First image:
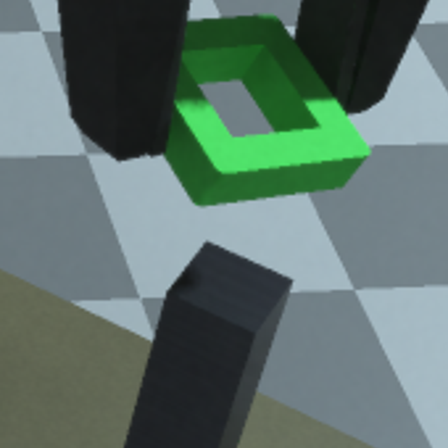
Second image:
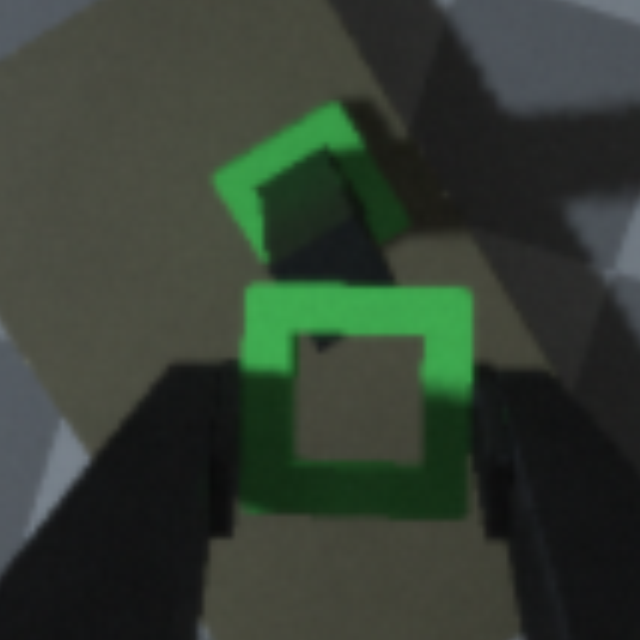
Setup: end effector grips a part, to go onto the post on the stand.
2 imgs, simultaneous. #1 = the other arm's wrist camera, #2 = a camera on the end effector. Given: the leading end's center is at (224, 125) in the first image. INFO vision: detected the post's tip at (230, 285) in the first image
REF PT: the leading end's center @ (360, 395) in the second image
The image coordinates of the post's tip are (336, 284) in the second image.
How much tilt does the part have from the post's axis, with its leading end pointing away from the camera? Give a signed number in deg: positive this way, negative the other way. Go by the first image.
2
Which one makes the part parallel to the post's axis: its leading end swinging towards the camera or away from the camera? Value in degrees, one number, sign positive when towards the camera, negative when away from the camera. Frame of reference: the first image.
2
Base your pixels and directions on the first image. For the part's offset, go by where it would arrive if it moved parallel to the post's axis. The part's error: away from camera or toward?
Away from the camera.
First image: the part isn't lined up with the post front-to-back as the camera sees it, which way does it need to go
forward, toward the camera
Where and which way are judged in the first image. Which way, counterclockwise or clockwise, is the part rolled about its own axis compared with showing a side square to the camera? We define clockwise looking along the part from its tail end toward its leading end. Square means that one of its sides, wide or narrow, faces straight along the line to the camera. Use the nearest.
Clockwise
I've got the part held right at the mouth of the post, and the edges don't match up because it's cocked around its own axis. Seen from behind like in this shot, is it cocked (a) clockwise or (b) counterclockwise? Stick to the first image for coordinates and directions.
a
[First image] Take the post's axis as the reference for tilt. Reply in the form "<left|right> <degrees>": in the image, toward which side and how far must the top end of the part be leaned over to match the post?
left 15
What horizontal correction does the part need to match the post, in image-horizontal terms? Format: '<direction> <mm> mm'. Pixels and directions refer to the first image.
right 5 mm
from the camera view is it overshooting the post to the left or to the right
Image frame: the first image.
to the left
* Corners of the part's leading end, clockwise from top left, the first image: (102, 62), (251, 49), (346, 189), (194, 210)
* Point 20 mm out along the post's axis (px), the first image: (282, 116)
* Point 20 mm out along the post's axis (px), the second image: (353, 343)
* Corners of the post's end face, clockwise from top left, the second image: (266, 269), (353, 215), (406, 300), (319, 353)
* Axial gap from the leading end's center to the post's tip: 15 mm
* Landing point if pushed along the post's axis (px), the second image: (347, 345)
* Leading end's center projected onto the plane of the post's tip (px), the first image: (189, 250)
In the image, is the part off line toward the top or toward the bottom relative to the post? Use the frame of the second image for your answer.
Toward the bottom
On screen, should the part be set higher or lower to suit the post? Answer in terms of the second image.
higher
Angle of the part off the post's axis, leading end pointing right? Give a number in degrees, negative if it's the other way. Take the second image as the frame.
9
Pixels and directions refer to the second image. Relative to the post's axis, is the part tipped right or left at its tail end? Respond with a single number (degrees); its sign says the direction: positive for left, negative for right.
9
